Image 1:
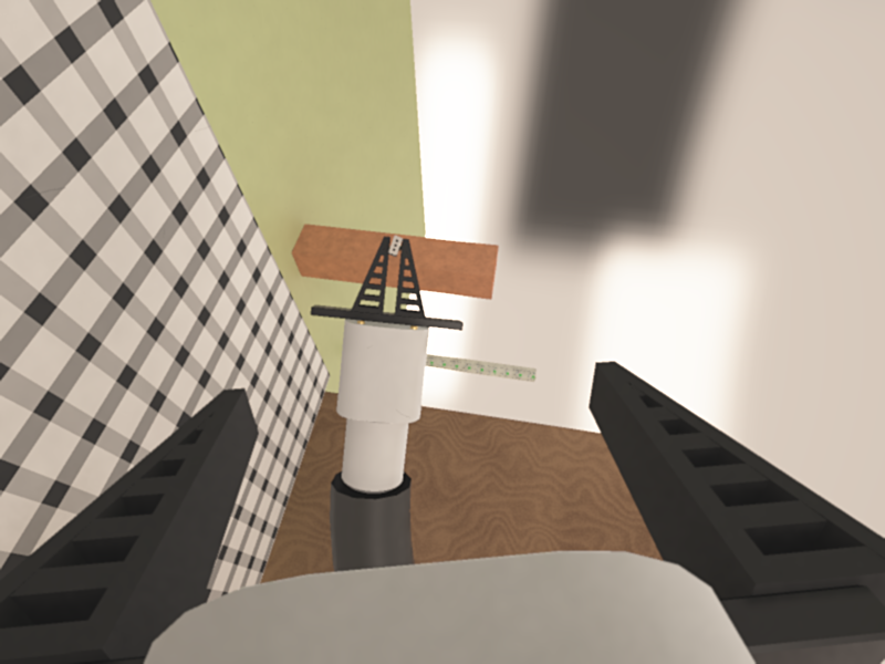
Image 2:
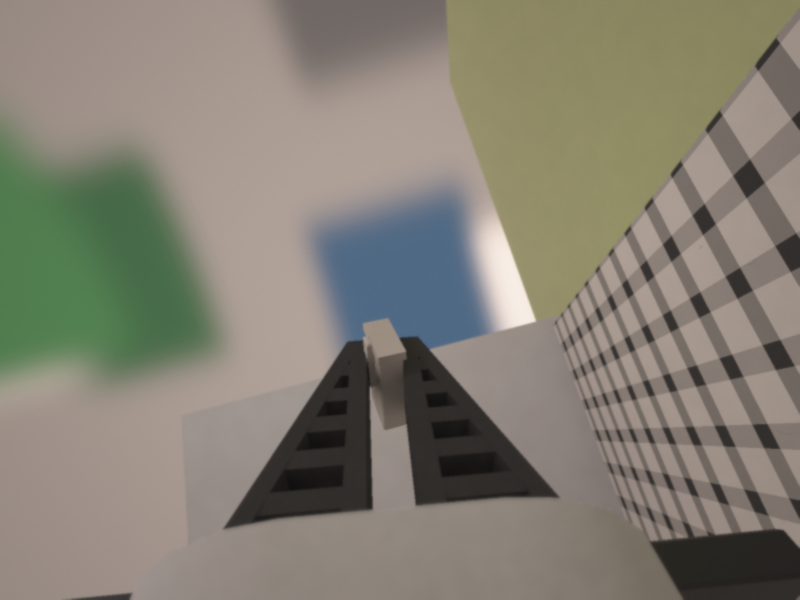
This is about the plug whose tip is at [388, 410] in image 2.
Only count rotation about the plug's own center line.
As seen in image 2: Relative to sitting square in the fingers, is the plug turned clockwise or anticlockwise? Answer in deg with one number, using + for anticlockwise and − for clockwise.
13.1

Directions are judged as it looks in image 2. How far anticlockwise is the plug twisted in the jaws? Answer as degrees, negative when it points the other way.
13.1

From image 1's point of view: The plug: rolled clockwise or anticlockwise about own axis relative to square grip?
clockwise

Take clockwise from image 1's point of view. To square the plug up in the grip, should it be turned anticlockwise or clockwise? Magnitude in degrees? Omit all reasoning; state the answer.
anticlockwise, 13.1°
